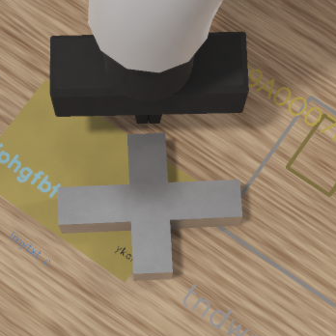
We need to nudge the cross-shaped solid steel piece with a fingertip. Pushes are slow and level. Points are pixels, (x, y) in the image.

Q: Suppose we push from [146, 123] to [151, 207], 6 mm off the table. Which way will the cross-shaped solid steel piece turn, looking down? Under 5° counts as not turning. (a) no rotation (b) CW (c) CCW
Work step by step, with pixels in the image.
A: In the image, it goes mostly down.
The center of mass is at [149, 206].
The push's line passes through the center of mass.
Pushing down, through the center of mass, slides it with almost no turn.
Answer: a
